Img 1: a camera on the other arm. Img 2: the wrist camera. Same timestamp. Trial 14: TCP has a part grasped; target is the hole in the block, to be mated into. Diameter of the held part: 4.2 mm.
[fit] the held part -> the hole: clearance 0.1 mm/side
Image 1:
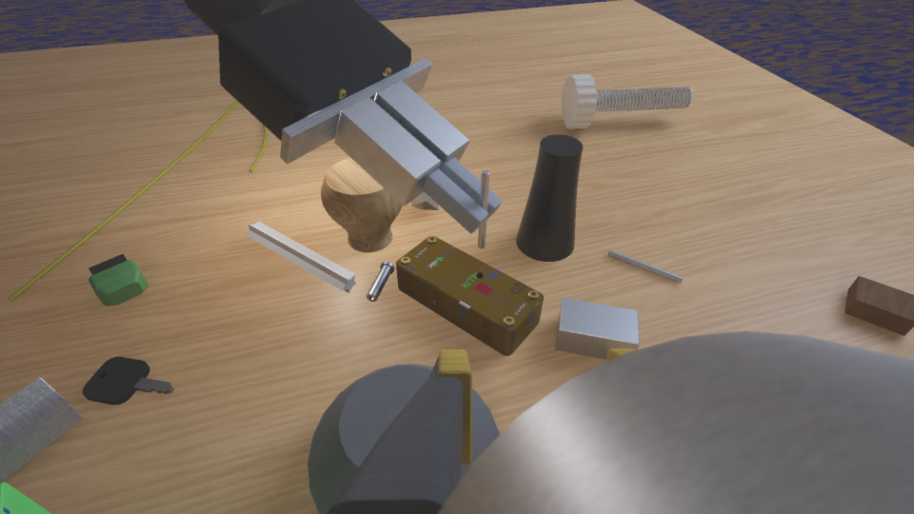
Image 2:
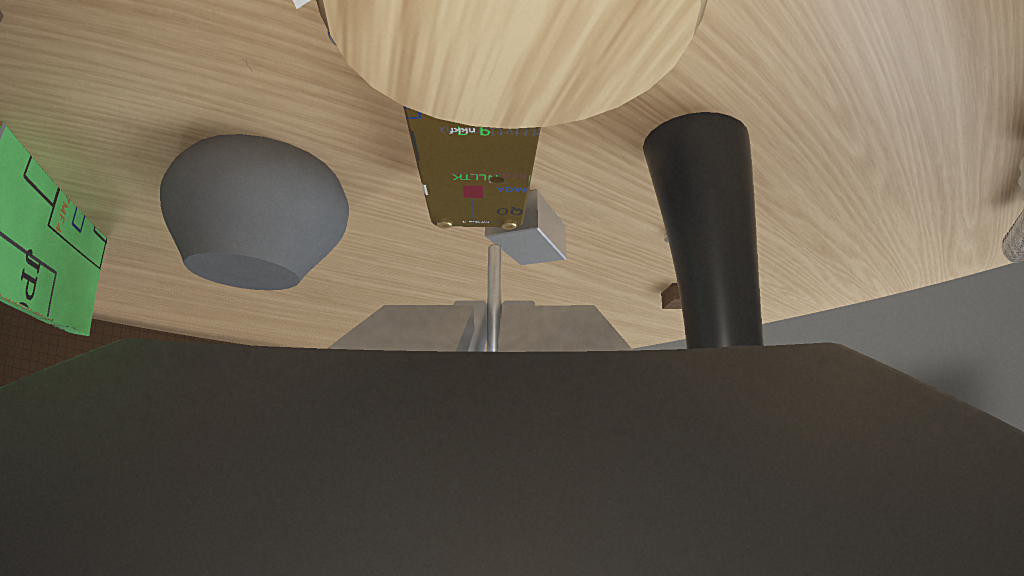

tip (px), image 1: [481, 246]
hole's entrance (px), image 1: [479, 275]
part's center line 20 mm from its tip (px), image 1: [483, 218]
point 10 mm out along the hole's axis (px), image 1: [480, 262]
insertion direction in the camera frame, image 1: [-0.01, 0.74, 0.68]
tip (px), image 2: [495, 246]
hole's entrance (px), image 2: [496, 180]
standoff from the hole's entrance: 2.25 cm
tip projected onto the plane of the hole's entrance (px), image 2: [495, 180]
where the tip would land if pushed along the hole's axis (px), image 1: [479, 275]
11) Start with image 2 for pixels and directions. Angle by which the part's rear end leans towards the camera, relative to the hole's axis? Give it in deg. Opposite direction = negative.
0
